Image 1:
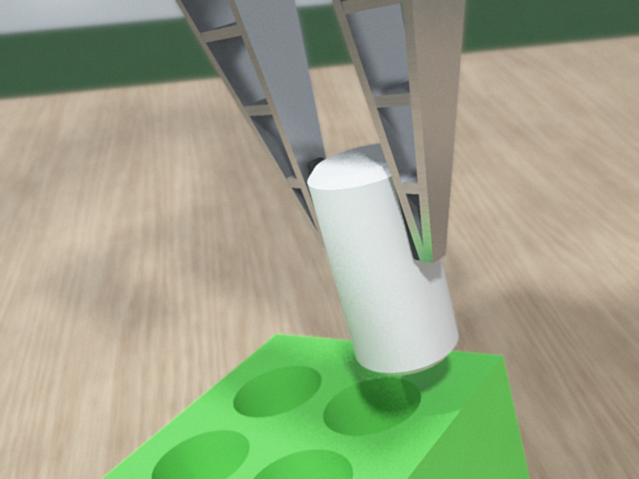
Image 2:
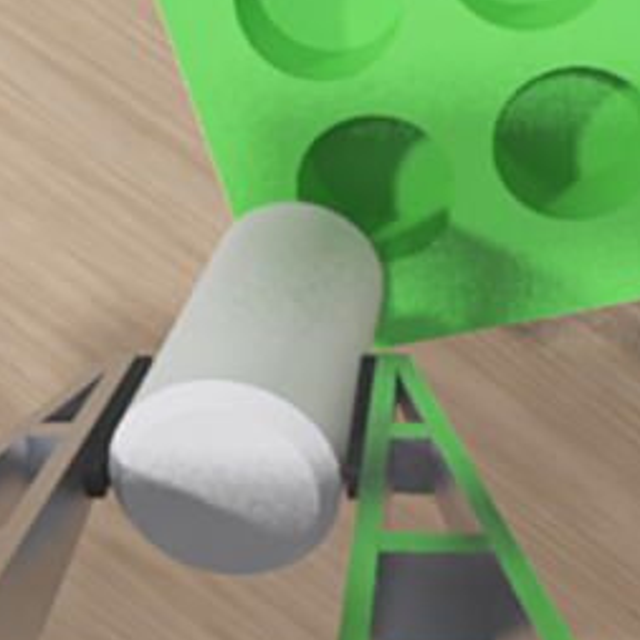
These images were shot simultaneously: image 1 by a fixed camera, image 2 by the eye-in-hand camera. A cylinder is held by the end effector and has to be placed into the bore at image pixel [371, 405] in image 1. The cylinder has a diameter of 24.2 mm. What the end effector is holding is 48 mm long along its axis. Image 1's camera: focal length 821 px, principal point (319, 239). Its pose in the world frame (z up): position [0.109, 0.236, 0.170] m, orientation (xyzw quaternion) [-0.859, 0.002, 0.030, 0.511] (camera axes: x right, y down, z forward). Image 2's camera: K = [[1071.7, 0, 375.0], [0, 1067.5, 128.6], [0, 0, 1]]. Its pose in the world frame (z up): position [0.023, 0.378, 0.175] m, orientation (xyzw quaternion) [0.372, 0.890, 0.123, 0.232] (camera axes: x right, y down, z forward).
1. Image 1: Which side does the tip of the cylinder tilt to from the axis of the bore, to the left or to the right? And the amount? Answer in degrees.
0°
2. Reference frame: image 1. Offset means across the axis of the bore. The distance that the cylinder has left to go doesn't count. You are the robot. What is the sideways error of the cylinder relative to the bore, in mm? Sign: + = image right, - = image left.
+11.8 mm
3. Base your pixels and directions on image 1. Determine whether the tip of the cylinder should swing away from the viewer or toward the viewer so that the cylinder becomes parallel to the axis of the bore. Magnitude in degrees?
toward, 1°
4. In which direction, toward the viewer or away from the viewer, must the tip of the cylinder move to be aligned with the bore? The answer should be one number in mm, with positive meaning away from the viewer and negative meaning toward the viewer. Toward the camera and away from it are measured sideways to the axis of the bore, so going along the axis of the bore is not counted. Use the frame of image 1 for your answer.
3.6
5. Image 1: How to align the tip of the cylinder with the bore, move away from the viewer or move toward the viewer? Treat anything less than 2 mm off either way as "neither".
away
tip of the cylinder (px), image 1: (408, 351)
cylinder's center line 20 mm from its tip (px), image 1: (389, 274)
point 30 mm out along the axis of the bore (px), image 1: (340, 295)
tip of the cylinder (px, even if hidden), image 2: (299, 274)
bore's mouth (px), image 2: (375, 190)
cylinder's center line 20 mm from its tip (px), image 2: (272, 348)
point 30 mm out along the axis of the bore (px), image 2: (355, 286)
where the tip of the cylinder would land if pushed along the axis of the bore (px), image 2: (312, 233)
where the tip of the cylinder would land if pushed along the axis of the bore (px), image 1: (421, 400)
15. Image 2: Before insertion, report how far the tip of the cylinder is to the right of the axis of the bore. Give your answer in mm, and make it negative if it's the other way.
-7.7
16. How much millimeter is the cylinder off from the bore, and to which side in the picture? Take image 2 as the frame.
7.7 mm to the left
